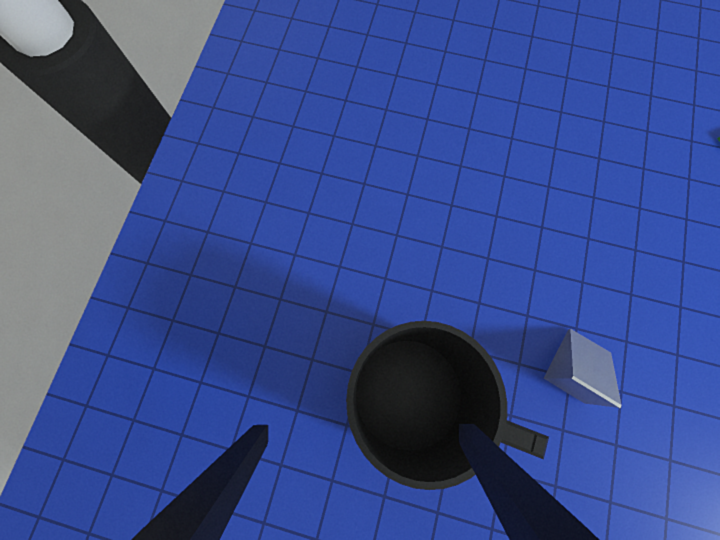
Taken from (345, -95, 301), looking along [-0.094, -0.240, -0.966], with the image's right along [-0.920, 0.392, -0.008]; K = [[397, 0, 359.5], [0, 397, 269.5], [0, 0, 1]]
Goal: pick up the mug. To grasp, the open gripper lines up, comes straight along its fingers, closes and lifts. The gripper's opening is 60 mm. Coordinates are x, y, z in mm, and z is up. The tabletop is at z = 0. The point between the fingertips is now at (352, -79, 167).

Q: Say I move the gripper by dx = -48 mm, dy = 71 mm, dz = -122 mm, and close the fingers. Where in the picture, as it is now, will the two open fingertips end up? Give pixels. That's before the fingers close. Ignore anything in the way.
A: (436, 489) and (540, 489)

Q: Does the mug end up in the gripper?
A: No.

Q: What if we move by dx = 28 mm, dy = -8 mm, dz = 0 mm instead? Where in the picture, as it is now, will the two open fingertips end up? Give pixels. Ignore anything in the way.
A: (176, 446) and (367, 446)

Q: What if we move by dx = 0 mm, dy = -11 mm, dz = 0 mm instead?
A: (256, 399) and (443, 398)

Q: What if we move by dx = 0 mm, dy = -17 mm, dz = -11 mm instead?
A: (259, 381) and (430, 380)

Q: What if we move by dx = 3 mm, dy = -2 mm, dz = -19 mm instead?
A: (271, 422) and (437, 422)

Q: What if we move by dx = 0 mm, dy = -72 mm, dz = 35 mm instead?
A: (150, 191) and (369, 190)

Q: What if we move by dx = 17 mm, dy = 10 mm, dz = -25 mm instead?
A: (249, 469) and (414, 469)

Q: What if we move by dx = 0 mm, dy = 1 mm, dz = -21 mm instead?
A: (282, 426) and (446, 426)
